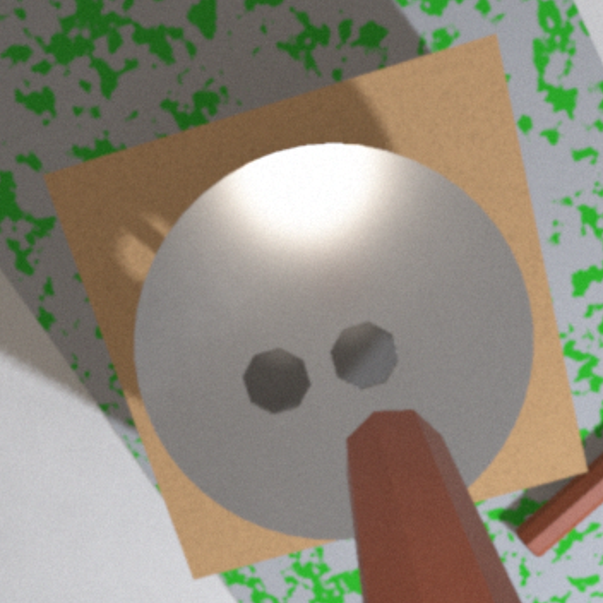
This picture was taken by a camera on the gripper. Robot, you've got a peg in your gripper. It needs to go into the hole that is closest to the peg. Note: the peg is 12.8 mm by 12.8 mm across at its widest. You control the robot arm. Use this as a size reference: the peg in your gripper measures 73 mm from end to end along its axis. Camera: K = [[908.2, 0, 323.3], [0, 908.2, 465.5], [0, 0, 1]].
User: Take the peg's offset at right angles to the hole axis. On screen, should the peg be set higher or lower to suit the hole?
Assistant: lower

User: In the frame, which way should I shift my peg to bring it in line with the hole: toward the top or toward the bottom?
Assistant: bottom

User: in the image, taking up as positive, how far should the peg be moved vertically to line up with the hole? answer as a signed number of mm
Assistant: -4.5 mm

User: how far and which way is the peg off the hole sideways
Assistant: 1.7 mm left
